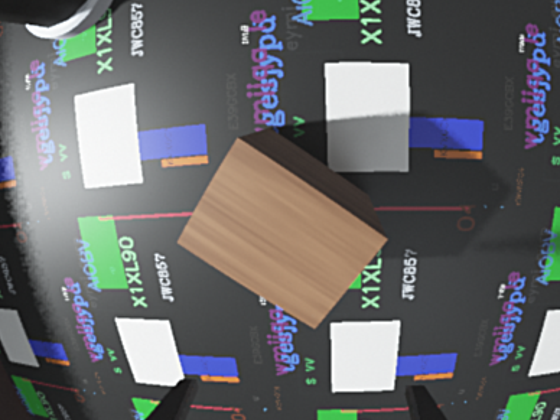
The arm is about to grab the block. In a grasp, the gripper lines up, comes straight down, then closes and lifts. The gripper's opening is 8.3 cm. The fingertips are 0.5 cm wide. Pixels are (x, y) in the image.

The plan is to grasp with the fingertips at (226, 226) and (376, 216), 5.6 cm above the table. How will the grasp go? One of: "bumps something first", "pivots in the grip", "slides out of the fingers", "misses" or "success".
bumps something first
